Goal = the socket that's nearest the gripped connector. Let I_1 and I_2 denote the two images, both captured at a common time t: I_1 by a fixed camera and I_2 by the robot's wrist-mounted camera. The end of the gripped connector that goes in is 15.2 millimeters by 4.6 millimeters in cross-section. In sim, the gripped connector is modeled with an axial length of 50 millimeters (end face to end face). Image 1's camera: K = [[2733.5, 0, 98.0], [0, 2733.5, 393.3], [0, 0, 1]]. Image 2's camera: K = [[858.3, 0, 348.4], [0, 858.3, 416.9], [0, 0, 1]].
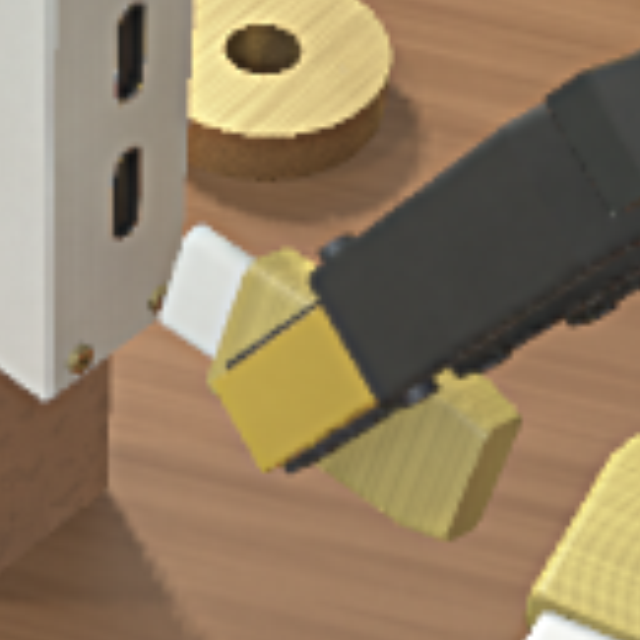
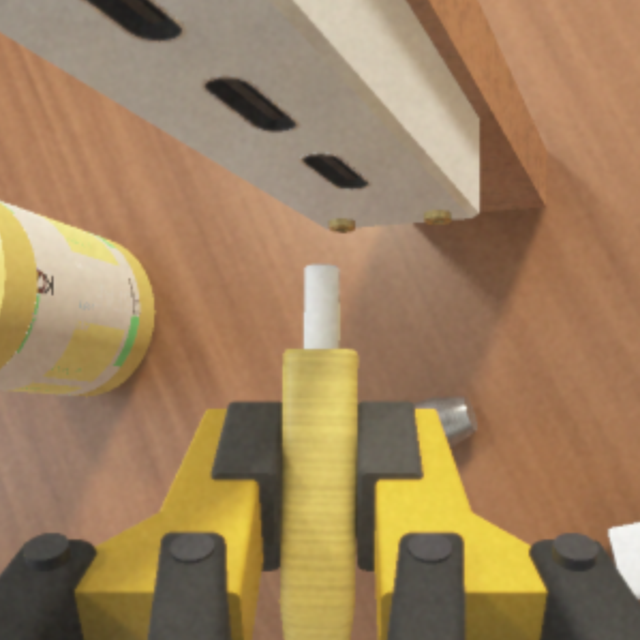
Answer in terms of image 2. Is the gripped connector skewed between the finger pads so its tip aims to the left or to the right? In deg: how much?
1° right

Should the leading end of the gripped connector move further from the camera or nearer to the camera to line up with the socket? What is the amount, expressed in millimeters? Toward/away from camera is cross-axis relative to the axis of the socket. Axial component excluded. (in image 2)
4.4 mm nearer

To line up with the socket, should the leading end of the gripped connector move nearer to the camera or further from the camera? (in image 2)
Nearer

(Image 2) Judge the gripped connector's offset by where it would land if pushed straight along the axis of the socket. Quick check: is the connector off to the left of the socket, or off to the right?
It's off to the left.

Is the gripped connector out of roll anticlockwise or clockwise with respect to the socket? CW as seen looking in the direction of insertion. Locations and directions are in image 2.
Clockwise
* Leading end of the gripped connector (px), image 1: [181, 273]
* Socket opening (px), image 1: [126, 193]
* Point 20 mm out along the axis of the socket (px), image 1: [238, 269]
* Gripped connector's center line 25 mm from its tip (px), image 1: [326, 372]
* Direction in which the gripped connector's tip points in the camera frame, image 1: [-0.72, -0.52, 0.46]
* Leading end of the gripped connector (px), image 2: [323, 275]
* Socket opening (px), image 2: [337, 172]
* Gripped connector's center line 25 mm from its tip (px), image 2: [321, 453]
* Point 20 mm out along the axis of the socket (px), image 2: [335, 319]
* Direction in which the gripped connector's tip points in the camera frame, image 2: [0.01, -1.00, 0.03]
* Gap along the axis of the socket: 13.2 mm
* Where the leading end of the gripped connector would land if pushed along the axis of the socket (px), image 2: [324, 182]
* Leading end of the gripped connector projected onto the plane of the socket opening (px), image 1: [109, 224]
